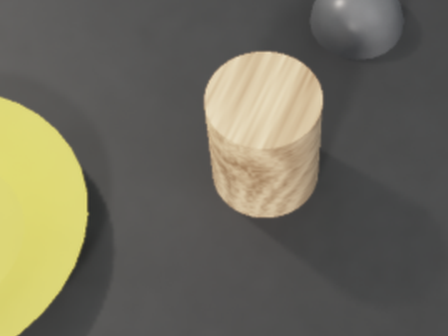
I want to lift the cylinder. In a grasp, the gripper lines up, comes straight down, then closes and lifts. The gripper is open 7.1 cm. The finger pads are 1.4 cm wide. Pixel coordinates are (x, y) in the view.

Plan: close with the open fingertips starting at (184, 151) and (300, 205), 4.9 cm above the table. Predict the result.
It slips out as the fingers close.
